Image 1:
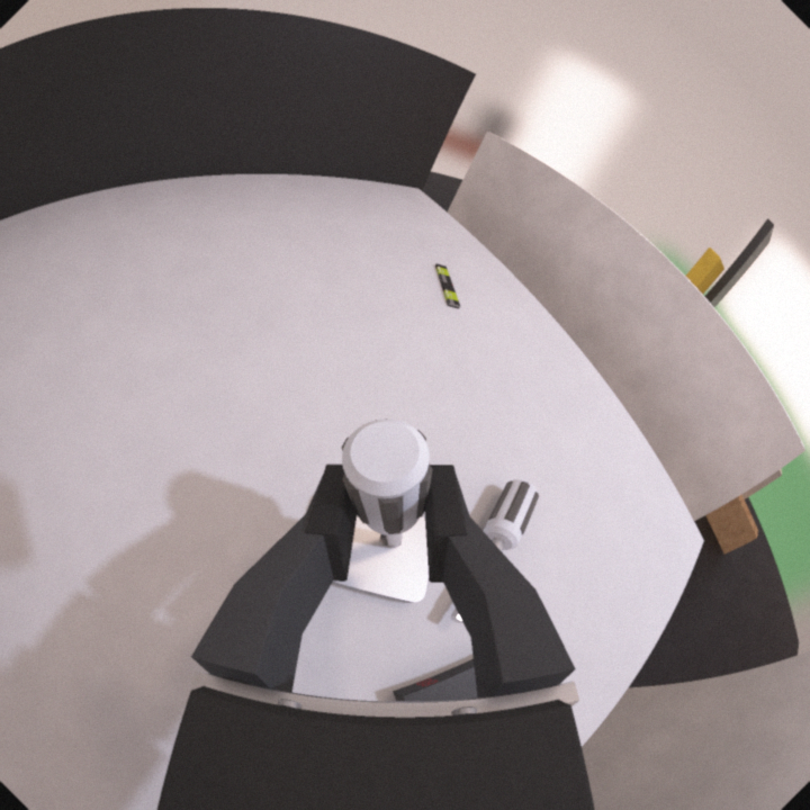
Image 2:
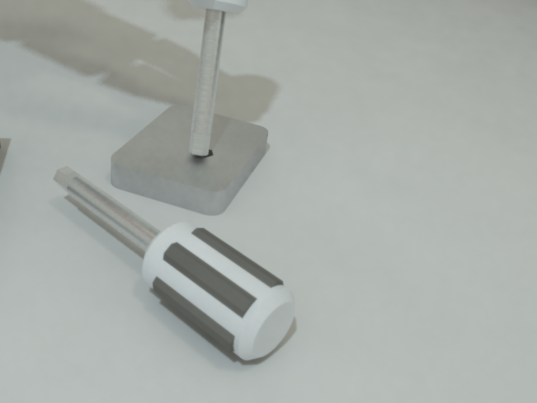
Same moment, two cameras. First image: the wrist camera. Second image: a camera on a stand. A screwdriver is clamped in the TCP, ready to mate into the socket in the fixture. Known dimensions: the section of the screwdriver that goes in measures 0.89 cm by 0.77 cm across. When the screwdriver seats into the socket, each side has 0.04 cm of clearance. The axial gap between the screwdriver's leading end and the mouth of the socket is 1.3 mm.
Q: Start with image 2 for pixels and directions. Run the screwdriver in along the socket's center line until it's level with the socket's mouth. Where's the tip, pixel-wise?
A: (198, 156)
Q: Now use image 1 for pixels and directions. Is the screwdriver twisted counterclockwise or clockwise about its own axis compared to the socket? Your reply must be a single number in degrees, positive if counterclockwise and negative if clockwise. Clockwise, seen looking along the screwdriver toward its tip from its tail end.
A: 11
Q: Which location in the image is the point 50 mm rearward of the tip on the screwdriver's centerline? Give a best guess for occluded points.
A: (392, 516)
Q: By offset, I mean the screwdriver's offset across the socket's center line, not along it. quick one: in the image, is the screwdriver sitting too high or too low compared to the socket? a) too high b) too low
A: b
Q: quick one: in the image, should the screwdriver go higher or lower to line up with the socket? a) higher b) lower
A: a
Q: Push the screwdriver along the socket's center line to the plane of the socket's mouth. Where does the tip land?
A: (394, 541)
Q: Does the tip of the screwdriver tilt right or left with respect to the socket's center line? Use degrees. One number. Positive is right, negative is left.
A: 20
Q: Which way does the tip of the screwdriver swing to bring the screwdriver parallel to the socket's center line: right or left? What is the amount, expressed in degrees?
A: left, 20°
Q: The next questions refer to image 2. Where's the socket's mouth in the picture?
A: (203, 152)
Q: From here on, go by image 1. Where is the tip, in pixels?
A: (395, 541)
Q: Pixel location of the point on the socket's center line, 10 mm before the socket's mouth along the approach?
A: (392, 534)
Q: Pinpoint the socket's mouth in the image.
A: (386, 538)
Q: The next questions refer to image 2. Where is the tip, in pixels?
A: (198, 154)
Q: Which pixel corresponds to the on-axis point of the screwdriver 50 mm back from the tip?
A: (212, 40)
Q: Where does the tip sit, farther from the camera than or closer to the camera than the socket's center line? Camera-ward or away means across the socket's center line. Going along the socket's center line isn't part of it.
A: closer
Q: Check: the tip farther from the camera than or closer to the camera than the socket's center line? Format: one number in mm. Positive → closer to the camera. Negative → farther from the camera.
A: 4.3
